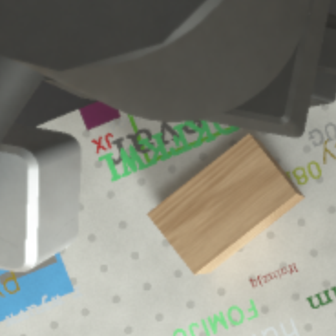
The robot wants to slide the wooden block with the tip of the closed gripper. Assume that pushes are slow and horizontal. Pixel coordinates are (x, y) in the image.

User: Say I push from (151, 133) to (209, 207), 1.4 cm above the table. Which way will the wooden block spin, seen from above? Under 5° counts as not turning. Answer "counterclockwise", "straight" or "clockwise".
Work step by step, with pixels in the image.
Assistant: In the image, it goes mostly down.
The center of mass is at (228, 205).
The push's line passes left of the center of mass.
Pushing down, left of the center of mass, turns it counterclockwise.
Answer: counterclockwise
